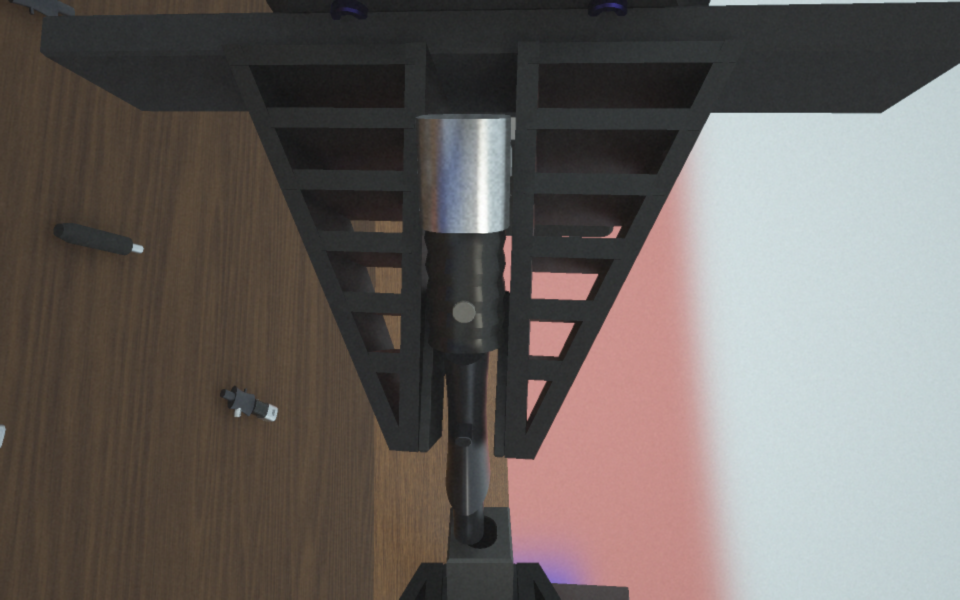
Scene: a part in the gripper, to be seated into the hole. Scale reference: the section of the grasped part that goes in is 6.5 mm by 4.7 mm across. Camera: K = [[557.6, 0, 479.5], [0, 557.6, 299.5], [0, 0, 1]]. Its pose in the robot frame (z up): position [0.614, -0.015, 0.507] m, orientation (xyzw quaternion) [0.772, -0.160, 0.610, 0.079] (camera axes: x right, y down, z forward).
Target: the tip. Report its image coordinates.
[468, 529]

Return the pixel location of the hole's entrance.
[479, 531]

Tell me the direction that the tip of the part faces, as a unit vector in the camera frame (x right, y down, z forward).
[0.00, 0.94, 0.35]

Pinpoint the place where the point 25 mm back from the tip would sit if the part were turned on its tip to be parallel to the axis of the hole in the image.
[467, 389]

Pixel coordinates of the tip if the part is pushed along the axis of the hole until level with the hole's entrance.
[468, 536]

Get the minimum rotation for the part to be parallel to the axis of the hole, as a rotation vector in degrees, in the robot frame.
[0, 0, 0]

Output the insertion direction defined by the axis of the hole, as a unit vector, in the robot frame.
[0.00, -0.99, -0.15]

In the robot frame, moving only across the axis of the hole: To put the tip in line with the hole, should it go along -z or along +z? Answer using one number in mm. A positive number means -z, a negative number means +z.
-1.5

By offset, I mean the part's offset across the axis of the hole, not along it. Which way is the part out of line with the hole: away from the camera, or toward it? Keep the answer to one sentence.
It is out of line toward the camera.
